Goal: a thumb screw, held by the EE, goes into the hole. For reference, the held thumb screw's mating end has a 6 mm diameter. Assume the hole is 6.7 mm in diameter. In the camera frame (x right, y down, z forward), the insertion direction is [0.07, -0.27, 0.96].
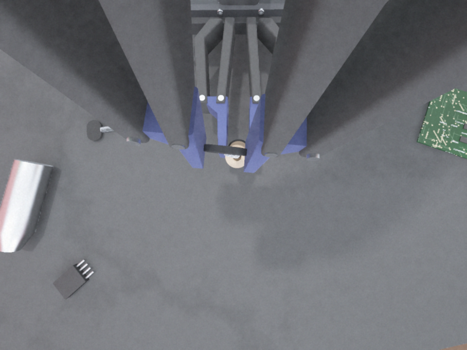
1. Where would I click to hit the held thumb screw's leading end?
(236, 154)

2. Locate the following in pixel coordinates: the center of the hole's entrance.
(236, 156)

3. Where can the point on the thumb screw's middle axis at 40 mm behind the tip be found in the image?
(225, 150)

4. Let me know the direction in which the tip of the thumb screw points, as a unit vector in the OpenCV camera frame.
[0.15, -0.05, 0.99]

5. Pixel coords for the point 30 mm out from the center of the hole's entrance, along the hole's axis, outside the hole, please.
(234, 165)

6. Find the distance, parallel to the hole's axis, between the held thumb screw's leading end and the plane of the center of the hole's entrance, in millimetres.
Hard to tell from nearly end-on: probably 9 to 26 mm. A side view would settle it.

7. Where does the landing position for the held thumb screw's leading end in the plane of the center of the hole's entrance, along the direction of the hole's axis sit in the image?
(237, 151)

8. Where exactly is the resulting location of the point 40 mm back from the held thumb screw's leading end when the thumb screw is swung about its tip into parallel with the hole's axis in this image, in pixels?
(231, 167)

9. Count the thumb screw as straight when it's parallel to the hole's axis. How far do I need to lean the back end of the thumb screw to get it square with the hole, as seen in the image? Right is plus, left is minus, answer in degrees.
4.8°

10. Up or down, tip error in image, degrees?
Down 13.0°

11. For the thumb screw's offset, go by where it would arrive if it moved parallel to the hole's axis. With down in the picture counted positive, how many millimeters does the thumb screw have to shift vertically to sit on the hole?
4.1 mm

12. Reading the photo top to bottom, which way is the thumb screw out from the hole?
Toward the top

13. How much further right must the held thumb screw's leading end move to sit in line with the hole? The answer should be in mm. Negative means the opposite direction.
-0.4
